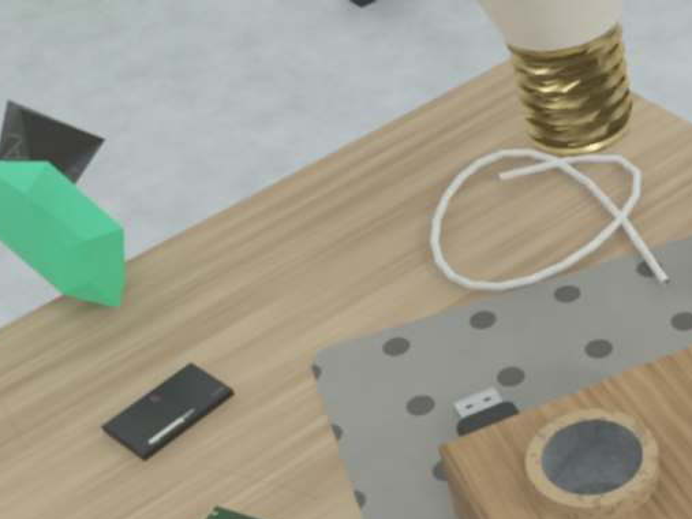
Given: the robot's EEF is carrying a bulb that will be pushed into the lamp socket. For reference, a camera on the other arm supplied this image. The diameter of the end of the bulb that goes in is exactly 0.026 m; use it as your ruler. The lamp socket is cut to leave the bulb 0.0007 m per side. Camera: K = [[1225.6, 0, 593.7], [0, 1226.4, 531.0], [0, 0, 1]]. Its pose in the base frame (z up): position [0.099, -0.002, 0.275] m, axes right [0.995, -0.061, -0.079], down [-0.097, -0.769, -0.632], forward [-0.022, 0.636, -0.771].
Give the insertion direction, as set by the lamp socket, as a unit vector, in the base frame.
[0.00, 0.00, -1.00]
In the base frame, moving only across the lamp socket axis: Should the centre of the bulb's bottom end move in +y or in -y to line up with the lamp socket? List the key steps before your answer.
Move right ≈ -6.1 mm, along [1.00, 0.01, 0.00]
Move away from the camera ≈ -30.7 mm, along [-0.01, 1.00, 0.00]
y: -6.1 × 0.01 + -30.7 × 1.0 = -30.8 mm
=> -y
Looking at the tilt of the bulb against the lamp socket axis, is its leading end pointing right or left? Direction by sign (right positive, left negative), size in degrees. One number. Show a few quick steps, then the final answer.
Leading end at (581, 128)
20 mm back along its center line: (565, 46)
If it were straight, that would be at (573, 48)
The difference has a component of 7.0 px left
At about 4.55 px/mm, that's 7.0 / 4.55 = 1.5 mm
Its back end leans asin(1.5 / 20) = 4° that way, so its leading end points right
=> 4
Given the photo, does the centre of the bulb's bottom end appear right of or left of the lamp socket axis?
right
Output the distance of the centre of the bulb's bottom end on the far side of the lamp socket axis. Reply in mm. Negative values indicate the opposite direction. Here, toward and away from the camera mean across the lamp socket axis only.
30.7
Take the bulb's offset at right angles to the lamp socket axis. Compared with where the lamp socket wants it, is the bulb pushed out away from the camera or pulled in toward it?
Pushed out
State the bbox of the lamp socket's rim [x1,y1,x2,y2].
[540, 419, 642, 495]
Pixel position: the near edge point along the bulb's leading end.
(584, 155)
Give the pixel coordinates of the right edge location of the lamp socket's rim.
(642, 450)
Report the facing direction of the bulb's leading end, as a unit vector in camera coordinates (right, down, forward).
[0.16, 0.66, 0.73]
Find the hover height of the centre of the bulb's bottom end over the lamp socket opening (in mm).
78.0 mm
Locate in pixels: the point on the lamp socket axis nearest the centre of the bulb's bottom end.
(562, 211)
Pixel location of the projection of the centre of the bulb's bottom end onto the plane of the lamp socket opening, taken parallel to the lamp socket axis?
(605, 374)
